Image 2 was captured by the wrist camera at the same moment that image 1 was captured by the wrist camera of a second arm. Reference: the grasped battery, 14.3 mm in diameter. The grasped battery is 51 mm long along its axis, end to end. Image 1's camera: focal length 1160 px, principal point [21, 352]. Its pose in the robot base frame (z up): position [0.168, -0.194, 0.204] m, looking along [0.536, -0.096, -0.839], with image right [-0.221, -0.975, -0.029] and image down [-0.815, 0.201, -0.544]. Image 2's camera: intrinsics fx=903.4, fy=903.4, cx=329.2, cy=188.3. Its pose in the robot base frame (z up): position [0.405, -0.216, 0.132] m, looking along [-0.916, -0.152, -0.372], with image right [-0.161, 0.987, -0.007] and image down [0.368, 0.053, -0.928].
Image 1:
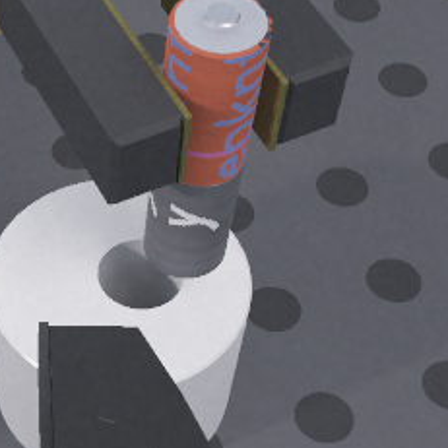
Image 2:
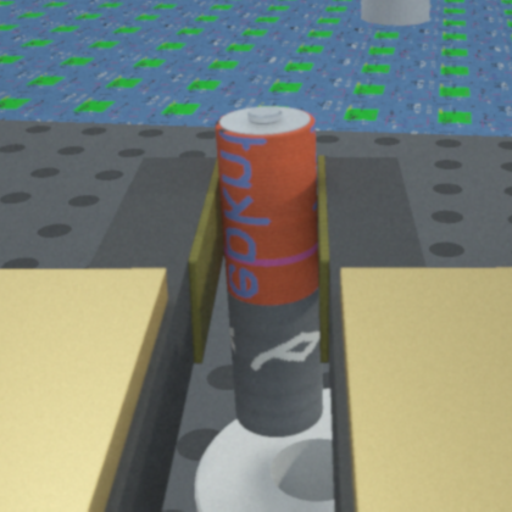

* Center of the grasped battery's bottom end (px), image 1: [184, 246]
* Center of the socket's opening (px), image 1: [140, 273]
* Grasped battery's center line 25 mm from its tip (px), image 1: [200, 146]
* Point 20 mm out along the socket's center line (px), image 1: [147, 201]
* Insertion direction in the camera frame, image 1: [0.03, 0.54, 0.84]
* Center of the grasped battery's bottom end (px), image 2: [279, 412]
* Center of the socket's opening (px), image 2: [318, 468]
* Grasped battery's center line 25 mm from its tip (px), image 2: [272, 275]
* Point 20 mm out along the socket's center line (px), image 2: [316, 363]
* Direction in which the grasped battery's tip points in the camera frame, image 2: [0.02, 0.93, 0.37]
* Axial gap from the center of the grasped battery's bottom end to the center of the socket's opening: 8.6 mm
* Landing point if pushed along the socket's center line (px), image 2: [281, 455]
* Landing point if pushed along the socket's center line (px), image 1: [180, 276]

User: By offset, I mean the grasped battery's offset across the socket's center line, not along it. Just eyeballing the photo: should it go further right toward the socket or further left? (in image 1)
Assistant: It should go further left.

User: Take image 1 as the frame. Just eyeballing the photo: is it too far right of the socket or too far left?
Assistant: It's too far right.

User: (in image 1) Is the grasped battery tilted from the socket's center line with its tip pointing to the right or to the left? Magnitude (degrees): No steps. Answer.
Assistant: 1° left

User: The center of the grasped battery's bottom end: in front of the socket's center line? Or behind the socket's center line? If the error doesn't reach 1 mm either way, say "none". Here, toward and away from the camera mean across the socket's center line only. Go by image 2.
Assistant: Behind

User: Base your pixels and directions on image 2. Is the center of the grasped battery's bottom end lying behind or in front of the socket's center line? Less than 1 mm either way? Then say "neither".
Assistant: Behind

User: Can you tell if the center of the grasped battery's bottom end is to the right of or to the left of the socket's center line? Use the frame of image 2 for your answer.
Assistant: Left

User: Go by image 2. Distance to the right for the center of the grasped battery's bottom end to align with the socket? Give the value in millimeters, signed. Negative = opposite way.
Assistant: 6.1

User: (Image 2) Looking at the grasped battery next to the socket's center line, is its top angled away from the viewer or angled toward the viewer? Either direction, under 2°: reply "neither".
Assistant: neither
